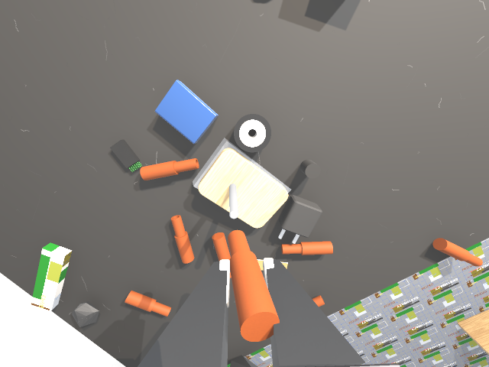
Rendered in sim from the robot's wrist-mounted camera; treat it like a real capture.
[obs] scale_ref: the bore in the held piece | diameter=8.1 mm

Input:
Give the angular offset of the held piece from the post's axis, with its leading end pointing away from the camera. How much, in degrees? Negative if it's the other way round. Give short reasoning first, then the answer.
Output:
Leading end at (236, 237)
50 mm back along its center line: (253, 300)
If it were straight, that would be at (240, 305)
The difference has a component of 3.4 px closer to the camera
At about 1.58 px/mm, that's 3.4 / 1.58 = 2.2 mm
Its tail end leans asin(2.2 / 50) = 3° that way, so its leading end points farther from the camera
Answer: +3
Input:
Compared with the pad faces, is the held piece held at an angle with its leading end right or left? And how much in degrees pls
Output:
Left, 10°
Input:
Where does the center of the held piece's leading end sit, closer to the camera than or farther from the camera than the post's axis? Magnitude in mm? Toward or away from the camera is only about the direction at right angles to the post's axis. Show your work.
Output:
Leading end at (236, 237), post at (234, 215)
Gap along the axis ≈ 28.6 mm
Pushed straight on, it lands at (235, 215)
Its miss has a component of 0.5 px farther from the camera
Scale that way ≈ 1.07 px/mm
Offset = 0.5 / 1.07 = 0.5 mm
Answer: Farther, 0.5 mm
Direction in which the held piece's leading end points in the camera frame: [-0.19, -0.32, 0.93]
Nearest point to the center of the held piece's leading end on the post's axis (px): (234, 236)
